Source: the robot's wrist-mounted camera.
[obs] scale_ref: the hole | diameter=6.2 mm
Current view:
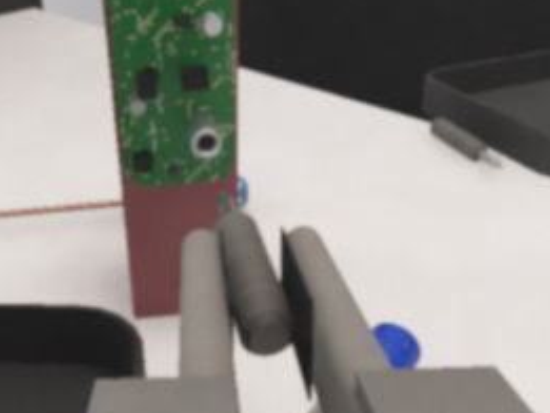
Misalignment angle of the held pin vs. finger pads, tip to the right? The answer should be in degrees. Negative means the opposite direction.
-6
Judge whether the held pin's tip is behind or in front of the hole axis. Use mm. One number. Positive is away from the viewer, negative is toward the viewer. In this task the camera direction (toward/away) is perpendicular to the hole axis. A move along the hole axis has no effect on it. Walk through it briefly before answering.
Tip at (221, 191), hole at (206, 144)
Gap along the axis ≈ 42.2 mm
Pushed straight in, it lands at (202, 135)
Its miss has a component of 9.1 px toward the viewer
Scale that way ≈ 2.68 px/mm
Offset = 9.1 / 2.68 = 3.4 mm
=> -3.4
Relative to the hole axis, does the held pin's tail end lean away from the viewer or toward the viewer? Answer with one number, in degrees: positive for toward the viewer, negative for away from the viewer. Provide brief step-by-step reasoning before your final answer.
Tip at (221, 191)
50 mm back along its center line: (253, 290)
If it were straight, that would be at (253, 290)
The difference has a component of 0.0 px away from the viewer
At about 3.48 px/mm, that's 0.0 / 3.48 = 0.0 mm
Its tail end leans asin(0.0 / 50) = 0° that way
=> 0
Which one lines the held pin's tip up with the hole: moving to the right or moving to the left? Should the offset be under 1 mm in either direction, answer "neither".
neither
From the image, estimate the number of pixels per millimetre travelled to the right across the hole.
2.9
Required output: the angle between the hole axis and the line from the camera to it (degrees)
25
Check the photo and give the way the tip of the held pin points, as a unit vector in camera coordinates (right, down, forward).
[-0.10, -0.51, 0.85]
